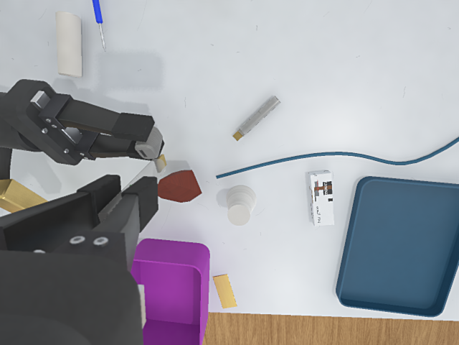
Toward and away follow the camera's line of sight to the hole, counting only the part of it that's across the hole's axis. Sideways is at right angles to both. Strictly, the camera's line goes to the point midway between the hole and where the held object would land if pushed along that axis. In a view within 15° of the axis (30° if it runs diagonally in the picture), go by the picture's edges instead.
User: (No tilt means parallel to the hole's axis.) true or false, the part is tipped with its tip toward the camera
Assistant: false

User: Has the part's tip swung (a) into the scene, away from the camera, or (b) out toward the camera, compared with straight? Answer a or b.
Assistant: a

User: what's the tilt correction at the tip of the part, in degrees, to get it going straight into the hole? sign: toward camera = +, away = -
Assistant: +23.1°

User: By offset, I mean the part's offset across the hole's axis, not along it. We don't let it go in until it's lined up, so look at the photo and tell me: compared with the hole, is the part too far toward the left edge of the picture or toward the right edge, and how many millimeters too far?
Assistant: Toward the right edge, 19.0 mm

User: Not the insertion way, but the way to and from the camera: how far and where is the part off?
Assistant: 32.0 mm too close to the camera

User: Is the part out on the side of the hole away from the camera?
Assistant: No

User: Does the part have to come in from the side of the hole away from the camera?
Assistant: No

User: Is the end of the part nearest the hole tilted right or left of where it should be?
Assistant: right

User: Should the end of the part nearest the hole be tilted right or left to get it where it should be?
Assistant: left
